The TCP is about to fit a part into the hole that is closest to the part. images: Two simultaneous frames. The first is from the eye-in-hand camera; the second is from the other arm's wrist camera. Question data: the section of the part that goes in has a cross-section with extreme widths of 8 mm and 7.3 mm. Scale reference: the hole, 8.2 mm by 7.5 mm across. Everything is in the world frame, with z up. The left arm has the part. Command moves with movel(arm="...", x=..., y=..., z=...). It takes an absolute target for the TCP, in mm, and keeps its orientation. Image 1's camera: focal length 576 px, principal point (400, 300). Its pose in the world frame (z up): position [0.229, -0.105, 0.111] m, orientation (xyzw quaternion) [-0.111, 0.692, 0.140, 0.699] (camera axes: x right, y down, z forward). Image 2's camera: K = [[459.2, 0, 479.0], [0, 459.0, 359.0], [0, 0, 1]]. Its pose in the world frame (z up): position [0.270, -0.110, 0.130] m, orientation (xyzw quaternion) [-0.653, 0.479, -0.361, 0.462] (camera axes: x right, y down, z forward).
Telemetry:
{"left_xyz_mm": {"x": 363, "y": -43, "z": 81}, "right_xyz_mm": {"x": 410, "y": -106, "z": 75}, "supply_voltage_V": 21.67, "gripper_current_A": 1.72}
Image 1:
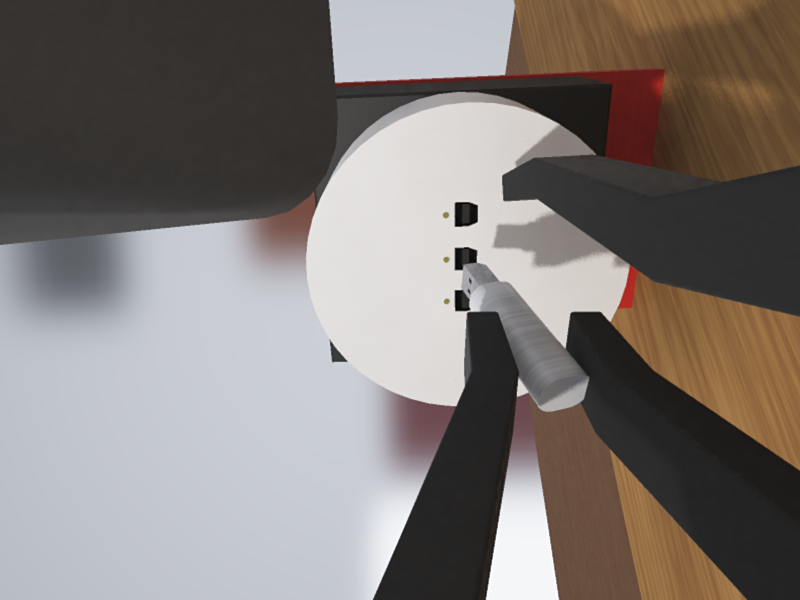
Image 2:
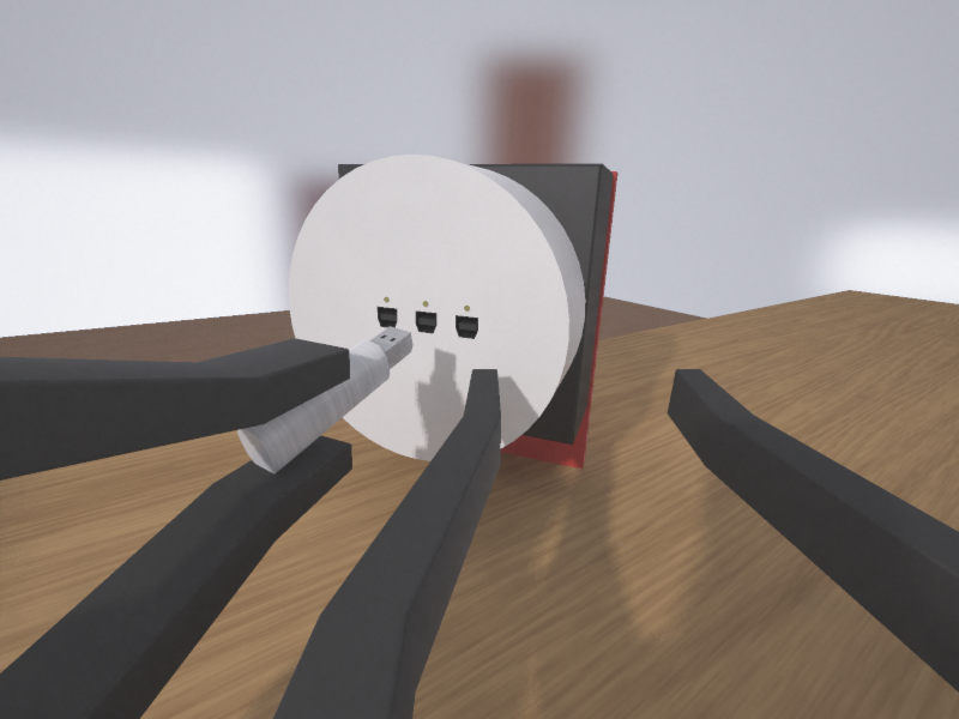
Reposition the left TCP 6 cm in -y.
movel(arm="left", x=363, y=-103, z=81)
